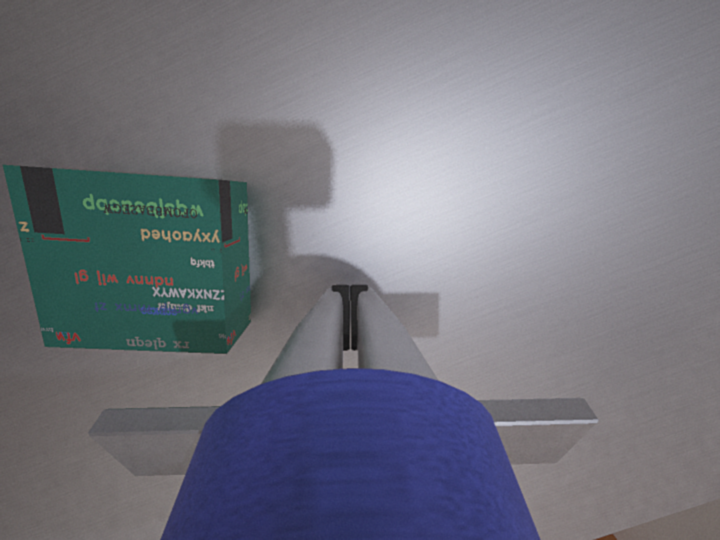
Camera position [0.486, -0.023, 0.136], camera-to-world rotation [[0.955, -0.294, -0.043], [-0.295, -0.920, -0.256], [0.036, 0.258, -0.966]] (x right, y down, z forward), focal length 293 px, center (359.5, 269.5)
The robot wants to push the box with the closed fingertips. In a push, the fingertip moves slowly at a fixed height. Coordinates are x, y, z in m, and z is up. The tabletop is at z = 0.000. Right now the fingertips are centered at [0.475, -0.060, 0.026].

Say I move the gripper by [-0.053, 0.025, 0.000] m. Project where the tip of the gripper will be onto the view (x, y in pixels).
[199, 273]

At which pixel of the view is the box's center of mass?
[152, 259]

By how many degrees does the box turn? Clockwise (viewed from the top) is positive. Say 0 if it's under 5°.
0
